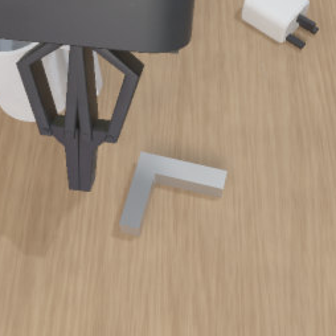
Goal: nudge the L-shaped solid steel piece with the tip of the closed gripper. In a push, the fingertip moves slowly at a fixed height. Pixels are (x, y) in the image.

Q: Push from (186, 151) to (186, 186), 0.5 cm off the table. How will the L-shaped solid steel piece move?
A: It slides, and turns clockwise by about 20° (seen from above).
